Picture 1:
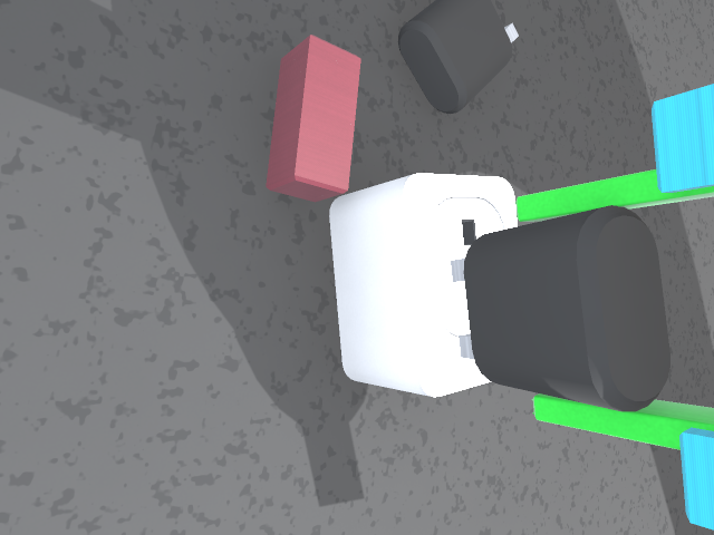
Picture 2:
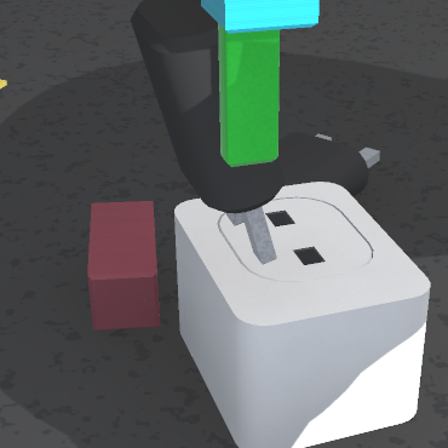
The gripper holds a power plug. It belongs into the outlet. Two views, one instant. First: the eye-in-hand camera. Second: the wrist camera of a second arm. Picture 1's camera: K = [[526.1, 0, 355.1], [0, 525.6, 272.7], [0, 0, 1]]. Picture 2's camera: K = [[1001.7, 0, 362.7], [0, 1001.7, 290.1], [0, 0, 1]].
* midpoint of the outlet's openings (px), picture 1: (472, 266)
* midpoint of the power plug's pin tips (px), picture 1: (460, 308)
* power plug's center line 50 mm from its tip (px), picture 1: (592, 307)
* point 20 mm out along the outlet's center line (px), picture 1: (523, 262)
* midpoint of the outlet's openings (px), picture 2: (294, 236)
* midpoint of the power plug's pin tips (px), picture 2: (251, 237)
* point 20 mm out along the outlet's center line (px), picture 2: (295, 169)
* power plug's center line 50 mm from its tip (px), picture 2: (195, 53)
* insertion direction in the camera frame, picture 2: [-0.06, 0.85, 0.53]
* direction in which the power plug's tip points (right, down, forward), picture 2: [0.19, 0.79, 0.58]
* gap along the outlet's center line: 8.8 mm
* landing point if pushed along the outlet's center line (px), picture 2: (251, 267)
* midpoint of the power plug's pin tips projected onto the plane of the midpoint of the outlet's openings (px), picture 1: (439, 307)
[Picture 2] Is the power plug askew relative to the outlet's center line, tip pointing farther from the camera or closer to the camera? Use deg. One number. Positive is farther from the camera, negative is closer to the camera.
3
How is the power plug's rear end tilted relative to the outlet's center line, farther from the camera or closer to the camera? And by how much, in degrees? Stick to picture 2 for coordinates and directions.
closer, 3°
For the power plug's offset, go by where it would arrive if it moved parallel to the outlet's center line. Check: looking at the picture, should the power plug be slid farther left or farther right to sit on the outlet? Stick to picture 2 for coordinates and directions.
Farther right
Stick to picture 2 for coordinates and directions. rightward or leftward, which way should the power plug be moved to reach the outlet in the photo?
rightward
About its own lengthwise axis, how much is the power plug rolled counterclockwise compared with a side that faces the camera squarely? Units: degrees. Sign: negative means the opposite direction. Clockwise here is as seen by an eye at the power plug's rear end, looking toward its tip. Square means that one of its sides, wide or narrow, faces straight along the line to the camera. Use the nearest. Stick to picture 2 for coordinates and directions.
10
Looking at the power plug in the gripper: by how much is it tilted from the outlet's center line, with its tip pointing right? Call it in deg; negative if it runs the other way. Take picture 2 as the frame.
14
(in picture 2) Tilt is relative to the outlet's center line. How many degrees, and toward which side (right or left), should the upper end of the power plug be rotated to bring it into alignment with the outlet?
14° to the right
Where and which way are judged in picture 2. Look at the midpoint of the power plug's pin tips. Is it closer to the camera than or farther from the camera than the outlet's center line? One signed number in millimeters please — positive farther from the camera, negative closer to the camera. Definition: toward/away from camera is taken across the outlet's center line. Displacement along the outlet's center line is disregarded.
-16.7
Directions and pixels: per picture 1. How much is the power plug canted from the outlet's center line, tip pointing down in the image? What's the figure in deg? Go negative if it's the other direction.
1
